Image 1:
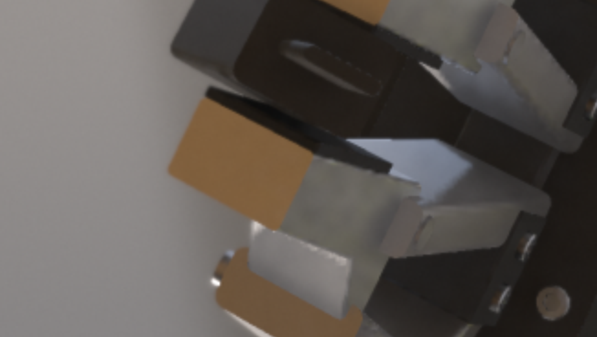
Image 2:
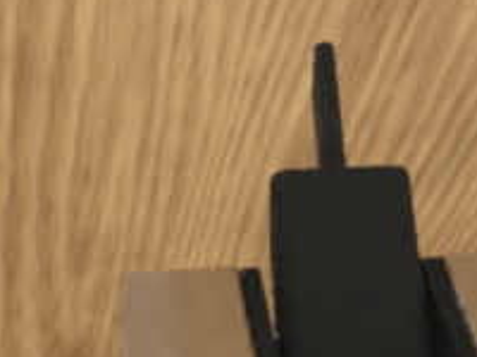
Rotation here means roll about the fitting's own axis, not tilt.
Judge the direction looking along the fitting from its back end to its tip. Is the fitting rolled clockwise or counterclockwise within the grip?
Counterclockwise

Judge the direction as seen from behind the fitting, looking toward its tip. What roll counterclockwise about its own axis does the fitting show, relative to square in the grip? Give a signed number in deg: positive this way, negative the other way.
3
